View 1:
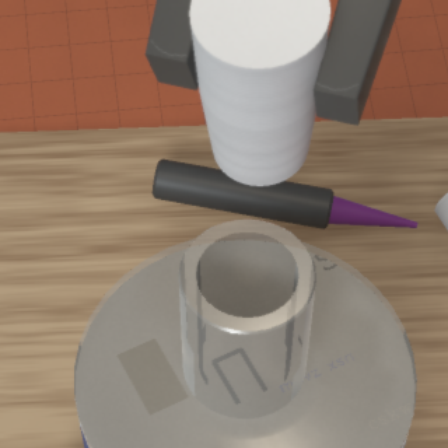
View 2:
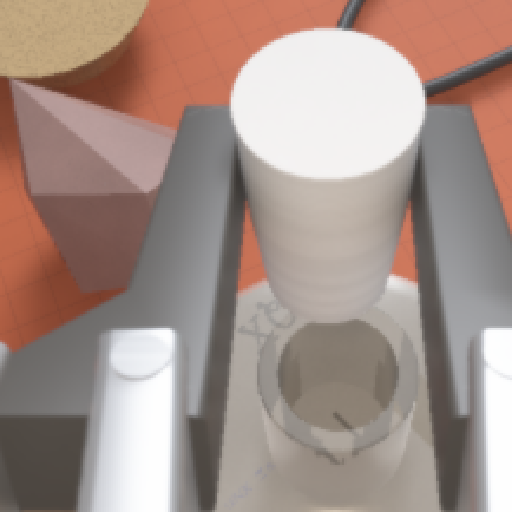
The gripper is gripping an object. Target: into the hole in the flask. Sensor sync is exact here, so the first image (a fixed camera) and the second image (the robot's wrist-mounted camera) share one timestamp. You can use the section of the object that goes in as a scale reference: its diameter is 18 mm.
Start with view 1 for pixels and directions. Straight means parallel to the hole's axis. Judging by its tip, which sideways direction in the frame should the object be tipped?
Left
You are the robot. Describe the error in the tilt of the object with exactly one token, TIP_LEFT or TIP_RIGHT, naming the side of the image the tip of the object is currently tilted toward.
TIP_RIGHT
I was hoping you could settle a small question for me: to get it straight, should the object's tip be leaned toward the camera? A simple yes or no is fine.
Yes
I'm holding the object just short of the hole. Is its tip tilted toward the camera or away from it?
Away from the camera.
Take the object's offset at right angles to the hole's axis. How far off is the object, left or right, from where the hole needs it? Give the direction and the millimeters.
1.4 mm right
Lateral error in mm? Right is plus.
1.4 mm
